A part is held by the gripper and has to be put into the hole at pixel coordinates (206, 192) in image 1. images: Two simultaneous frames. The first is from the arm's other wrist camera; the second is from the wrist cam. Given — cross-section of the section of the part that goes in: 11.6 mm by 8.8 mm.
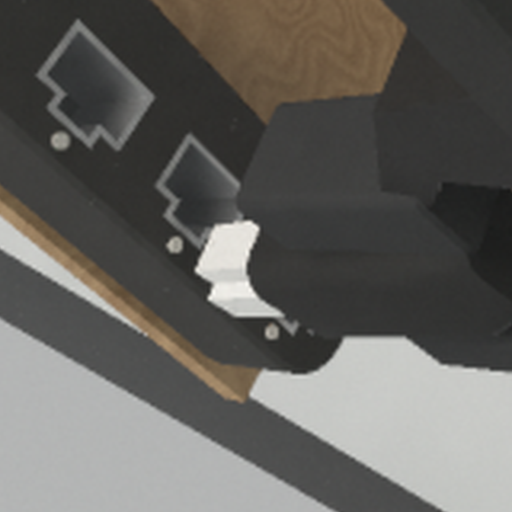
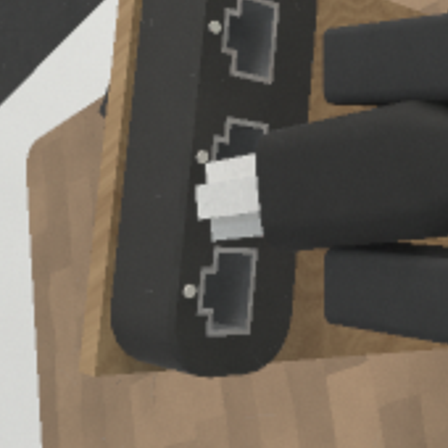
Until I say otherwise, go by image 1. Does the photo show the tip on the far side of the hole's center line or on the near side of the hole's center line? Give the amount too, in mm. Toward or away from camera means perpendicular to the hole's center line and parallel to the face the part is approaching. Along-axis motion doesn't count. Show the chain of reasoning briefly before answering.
Image 1: tip at (238, 270), hole at (206, 192)
Image 2: tip at (224, 201), hole at (243, 162)
Let g be the gap along the axis, d the offset away from image 1's camera, and s the offset downward in image 1
s ≈ 10.1 mm
In image 1 it looks 3.7 mm out along the axis: 0.63 g + 0.78 d - 0.04 s = 3.7
In image 2 it looks 5.9 mm across the axis (down is positive): 0.86 d + 0.5 s = 5.9
Solving: g = 5.3 mm, d = 1.0 mm
So: Far side, 1.0 mm
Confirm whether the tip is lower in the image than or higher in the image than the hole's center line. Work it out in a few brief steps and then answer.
Tip at (238, 270), hole at (206, 192)
Gap along the axis ≈ 5.6 mm
Pushed straight in, it lands at (210, 268)
Its miss has a component of 76.8 px toward the bottom of the picture
Scale that way ≈ 7.57 px/mm
Offset = 76.8 / 7.57 = 10.1 mm
So: Lower
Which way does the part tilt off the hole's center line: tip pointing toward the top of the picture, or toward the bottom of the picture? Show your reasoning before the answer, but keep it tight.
Tip at (238, 270)
30 mm back along its center line: (393, 256)
If it were straight, that would be at (414, 278)
The difference has a component of 22.6 px toward the top of the picture
At about 9.11 px/mm, that's 22.6 / 9.11 = 2.5 mm
Its back end leans asin(2.5 / 30) = 5° that way, so its tip points toward the bottom of the picture
So: Down
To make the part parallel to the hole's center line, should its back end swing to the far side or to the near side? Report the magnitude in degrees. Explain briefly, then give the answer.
If it were straight, the part would be seen about 40° from end-on
It's seen about 34° from end-on
Its back end leans 40 - 34 = 6° to the near side, so its tip points to the far side
So: Far side, 6°
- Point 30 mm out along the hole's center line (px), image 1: (373, 188)
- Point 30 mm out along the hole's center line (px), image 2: (381, 164)
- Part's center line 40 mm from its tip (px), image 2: (432, 168)
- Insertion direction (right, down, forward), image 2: [-0.75, 0.02, 0.66]
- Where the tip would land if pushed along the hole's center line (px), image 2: (202, 199)
